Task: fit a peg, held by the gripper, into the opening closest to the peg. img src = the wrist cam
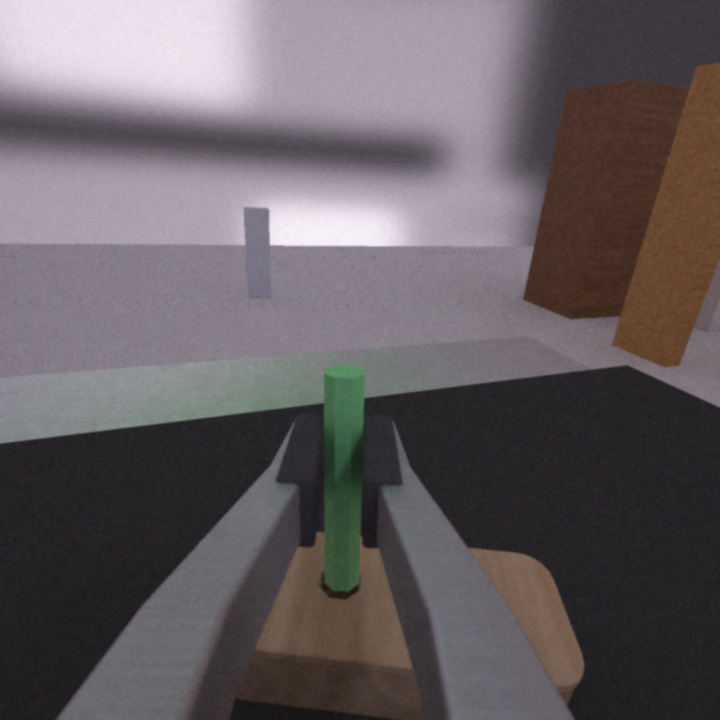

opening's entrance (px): (340, 580)
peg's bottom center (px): (342, 577)
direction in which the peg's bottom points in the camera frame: [-0.02, 0.95, 0.30]

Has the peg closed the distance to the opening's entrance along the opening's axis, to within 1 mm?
yes
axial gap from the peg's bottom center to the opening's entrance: 0.7 mm
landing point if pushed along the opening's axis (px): (341, 579)

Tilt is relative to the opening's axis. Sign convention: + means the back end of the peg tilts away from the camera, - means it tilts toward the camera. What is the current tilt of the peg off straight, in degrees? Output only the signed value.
+5.6

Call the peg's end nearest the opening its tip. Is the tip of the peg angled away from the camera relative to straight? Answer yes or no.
no

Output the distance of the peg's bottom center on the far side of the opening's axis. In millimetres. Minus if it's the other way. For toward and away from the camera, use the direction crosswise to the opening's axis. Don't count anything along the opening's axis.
0.6

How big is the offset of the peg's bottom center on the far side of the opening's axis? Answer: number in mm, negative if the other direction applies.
0.6

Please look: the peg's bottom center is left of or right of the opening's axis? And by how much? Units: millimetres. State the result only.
right, 0.5 mm

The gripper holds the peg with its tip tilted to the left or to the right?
The tip is tilted to the right.
